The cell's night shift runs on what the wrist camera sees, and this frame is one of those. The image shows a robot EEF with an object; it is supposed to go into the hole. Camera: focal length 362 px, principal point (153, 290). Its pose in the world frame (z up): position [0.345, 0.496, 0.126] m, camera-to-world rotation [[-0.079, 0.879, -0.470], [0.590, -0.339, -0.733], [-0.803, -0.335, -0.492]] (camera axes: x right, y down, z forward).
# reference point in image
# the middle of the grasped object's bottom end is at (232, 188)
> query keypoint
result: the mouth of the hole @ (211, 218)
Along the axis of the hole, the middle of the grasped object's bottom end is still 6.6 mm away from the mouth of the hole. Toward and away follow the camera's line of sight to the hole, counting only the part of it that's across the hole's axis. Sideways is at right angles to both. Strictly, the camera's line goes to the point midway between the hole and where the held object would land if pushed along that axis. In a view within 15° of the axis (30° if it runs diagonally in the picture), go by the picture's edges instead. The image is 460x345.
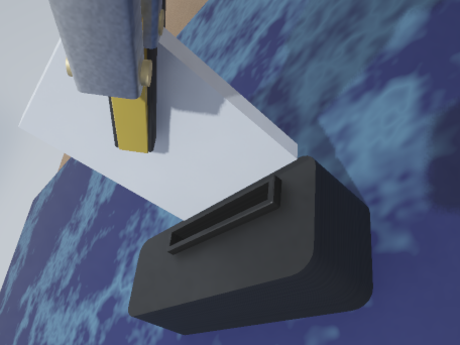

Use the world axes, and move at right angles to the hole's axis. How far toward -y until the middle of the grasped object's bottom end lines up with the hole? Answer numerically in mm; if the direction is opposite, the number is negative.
+17.8
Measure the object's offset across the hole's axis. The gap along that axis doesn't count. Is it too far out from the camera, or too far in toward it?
Too far in toward the camera, 11.1 mm.
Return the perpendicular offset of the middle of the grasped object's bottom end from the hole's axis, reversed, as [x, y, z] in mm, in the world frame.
[-0.2, -17.8, 0.0]
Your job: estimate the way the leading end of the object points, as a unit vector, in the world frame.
[0.00, 0.00, -1.00]
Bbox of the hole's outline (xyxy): [169, 181, 268, 246]
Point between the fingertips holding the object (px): (139, 127)
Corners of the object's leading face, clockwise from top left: (186, 209), (298, 145), (297, 159), (184, 220)
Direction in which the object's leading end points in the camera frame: [0.80, 0.34, 0.49]
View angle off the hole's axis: 57°
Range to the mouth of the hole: 15.9 cm
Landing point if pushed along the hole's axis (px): (244, 196)
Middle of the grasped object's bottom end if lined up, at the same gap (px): (200, 211)
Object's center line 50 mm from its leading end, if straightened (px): (121, 113)
